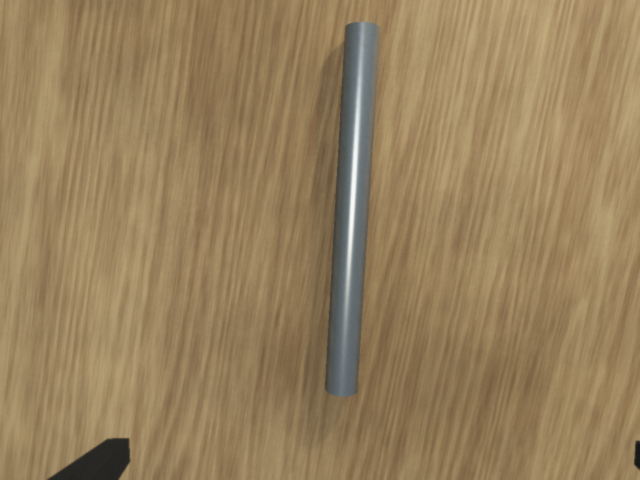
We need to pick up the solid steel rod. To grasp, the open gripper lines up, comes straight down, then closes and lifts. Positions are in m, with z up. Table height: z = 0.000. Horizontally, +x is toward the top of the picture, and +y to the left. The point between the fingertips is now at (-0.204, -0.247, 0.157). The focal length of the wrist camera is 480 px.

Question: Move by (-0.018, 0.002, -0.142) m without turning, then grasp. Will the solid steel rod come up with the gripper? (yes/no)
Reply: no

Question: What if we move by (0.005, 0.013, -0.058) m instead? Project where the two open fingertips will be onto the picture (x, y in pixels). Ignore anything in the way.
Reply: (163, 338) and (481, 338)
